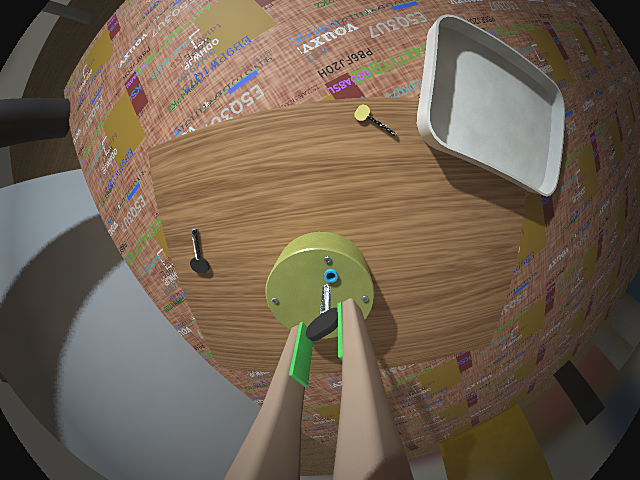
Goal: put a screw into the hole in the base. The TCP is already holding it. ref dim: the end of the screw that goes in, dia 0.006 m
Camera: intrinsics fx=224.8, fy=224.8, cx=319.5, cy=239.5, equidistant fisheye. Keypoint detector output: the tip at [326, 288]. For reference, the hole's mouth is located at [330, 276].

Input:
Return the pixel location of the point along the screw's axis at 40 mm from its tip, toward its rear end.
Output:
[323, 325]
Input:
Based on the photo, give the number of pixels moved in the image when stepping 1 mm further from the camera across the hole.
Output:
1.2
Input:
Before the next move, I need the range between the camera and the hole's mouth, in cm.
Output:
16.1 cm
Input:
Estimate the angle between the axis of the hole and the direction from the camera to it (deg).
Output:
29 degrees
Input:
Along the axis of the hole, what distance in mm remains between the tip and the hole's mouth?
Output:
11.5 mm
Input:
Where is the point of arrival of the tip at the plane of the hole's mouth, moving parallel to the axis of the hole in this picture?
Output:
[327, 279]
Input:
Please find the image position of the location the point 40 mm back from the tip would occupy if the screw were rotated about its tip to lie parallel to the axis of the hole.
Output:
[324, 327]
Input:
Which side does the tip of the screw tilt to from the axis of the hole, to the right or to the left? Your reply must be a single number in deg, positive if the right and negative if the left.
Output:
0
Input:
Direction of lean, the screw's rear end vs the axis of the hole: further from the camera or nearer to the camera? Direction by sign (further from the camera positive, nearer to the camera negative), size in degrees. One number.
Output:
-2
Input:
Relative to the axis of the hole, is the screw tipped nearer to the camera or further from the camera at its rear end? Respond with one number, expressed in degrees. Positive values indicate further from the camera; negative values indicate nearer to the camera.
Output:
-2
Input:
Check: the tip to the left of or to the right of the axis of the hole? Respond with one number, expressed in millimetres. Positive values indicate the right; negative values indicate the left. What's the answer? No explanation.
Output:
-2.4
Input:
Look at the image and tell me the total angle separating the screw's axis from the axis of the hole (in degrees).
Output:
2 degrees
